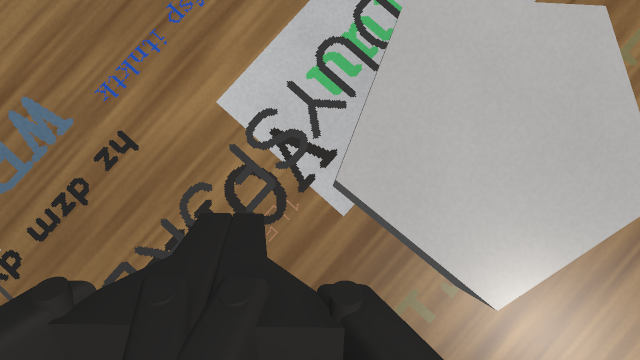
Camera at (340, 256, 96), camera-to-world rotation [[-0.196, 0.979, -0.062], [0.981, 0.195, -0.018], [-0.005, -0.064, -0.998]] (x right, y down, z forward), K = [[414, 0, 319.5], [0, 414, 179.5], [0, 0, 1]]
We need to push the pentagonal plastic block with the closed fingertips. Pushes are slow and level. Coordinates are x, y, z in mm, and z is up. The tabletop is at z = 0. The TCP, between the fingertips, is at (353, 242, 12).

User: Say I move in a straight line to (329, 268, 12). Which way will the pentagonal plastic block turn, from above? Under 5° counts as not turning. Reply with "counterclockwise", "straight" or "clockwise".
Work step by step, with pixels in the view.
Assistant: The push goes from (237, 257) to (392, 166).
In the view, it goes mostly right.
The center of mass is at (479, 144).
The push's line passes above the center of mass.
Pushing right, above the center of mass, turns it clockwise.
Answer: clockwise
